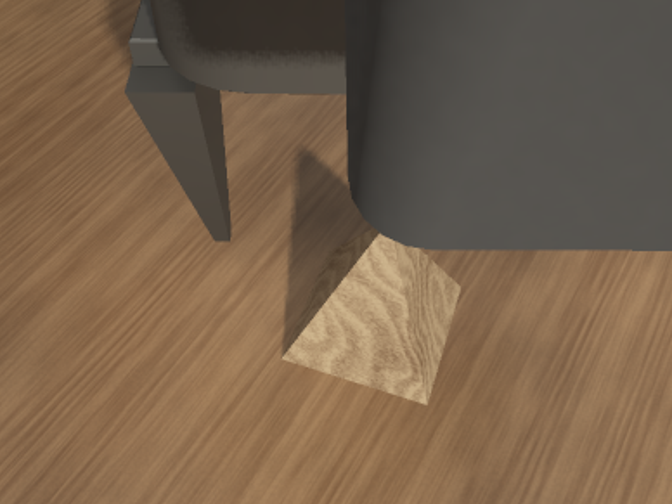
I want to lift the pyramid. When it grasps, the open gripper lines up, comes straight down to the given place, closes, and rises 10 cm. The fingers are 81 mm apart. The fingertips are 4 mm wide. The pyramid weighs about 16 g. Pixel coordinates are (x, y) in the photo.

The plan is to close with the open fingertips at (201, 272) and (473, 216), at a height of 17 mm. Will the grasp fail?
Yes
